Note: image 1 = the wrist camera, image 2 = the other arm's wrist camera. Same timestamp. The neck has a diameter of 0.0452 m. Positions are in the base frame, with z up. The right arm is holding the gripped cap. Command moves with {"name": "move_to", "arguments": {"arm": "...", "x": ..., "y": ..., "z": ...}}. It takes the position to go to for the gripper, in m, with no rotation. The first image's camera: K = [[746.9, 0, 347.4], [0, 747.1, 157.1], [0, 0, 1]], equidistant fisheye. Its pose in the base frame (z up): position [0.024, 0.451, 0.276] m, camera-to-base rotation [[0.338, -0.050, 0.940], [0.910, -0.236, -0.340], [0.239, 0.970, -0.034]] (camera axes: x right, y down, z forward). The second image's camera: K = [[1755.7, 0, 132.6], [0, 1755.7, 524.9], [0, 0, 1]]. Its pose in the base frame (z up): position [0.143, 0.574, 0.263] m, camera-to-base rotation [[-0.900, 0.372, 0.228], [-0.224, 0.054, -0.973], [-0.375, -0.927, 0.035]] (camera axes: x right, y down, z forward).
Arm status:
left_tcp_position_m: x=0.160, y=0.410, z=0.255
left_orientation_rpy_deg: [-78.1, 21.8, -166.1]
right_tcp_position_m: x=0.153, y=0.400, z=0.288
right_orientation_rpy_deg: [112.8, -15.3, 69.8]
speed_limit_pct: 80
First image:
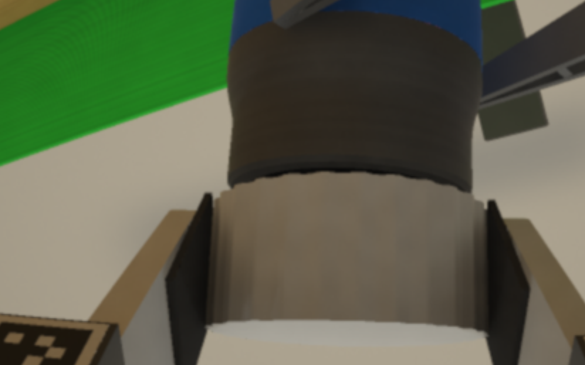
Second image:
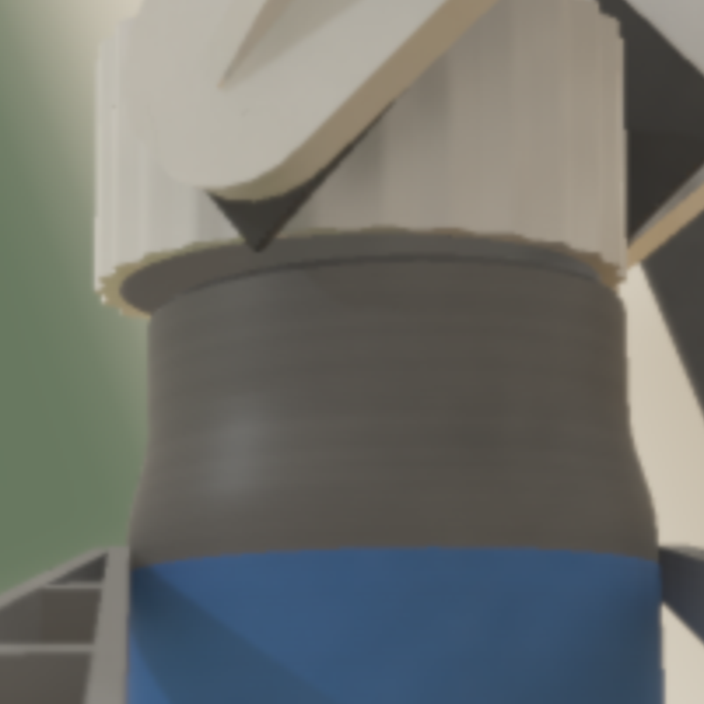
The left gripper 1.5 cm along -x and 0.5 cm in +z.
{"name": "move_to", "arguments": {"arm": "left", "x": 0.145, "y": 0.410, "z": 0.260}}
